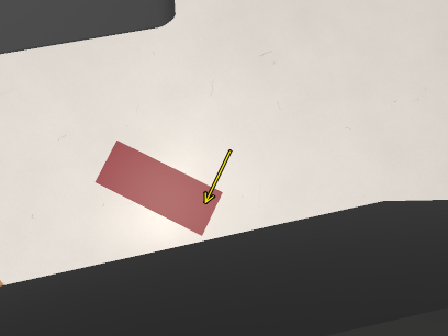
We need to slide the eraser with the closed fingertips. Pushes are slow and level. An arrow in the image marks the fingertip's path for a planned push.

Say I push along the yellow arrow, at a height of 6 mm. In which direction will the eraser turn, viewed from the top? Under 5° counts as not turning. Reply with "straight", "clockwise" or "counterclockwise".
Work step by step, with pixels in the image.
The push goes from (230, 150) to (205, 202).
In the image, it goes mostly down.
The center of mass is at (159, 187).
The push's line passes right of the center of mass.
Pushing down, right of the center of mass, turns it clockwise.
Answer: clockwise
